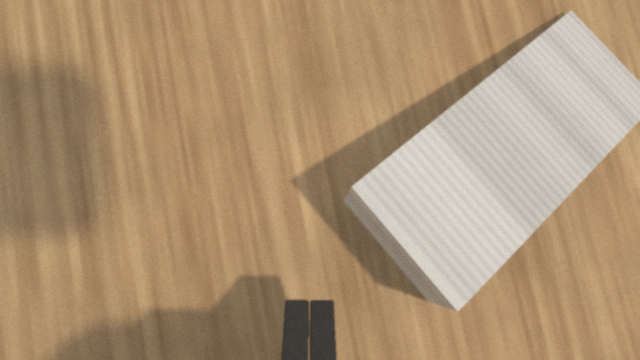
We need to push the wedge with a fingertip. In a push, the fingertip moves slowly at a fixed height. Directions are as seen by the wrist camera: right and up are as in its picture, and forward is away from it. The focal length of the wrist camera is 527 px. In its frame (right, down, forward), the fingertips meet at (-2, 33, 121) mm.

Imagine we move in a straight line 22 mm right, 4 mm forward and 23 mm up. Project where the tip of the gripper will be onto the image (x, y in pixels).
(402, 221)

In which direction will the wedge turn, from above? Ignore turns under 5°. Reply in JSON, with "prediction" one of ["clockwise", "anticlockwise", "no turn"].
{"prediction": "no turn"}
